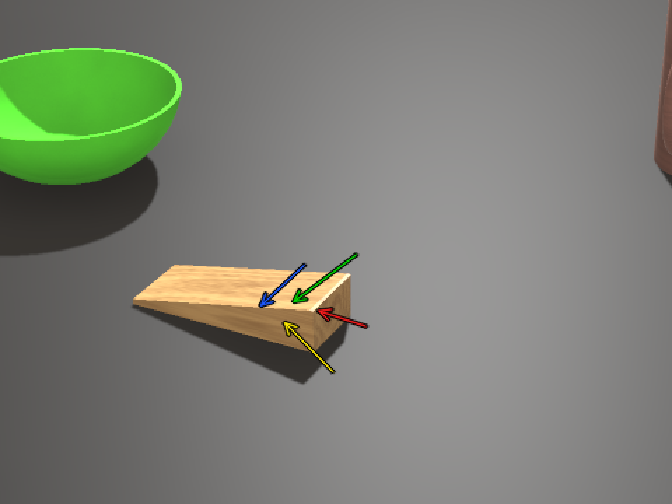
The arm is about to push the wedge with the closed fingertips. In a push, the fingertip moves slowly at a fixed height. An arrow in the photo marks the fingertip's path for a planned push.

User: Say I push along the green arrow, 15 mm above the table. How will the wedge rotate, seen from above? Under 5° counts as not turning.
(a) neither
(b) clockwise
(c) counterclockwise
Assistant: b
